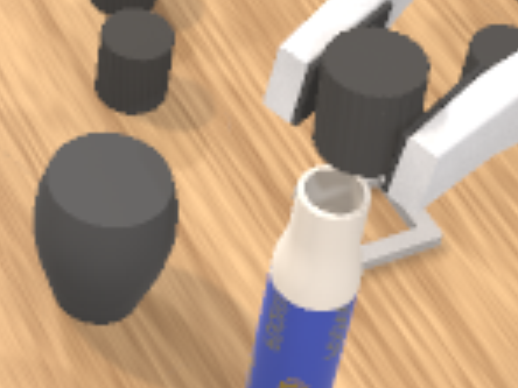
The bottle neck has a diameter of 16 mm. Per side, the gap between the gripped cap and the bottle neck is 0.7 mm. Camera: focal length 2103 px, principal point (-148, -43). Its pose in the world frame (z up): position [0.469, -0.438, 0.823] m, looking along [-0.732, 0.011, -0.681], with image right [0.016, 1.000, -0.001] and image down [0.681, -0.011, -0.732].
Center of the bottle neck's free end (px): (334, 191)
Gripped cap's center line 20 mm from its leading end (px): (374, 72)
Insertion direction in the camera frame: [0.00, 0.73, 0.68]
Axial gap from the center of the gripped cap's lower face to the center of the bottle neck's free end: 21.3 mm
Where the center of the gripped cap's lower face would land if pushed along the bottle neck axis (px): (347, 207)

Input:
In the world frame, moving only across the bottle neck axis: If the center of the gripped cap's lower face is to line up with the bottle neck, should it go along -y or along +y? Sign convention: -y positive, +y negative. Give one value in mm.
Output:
+2.1

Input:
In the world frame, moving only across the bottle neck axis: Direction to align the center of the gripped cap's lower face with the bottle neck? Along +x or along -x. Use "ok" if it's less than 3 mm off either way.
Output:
-x

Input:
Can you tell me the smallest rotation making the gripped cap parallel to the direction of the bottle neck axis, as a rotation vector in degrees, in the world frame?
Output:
[-3, 3, 0]

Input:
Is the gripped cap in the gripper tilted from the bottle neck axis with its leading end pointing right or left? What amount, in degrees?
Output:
Right, 4°

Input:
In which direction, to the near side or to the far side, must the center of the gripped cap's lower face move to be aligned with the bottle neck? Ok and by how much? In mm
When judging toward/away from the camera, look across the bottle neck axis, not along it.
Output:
Far side, 3.7 mm

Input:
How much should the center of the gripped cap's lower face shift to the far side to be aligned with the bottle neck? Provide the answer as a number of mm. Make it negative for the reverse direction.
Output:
+3.7

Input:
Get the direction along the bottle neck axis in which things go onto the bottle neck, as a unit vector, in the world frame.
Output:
[0.00, 0.00, -1.00]
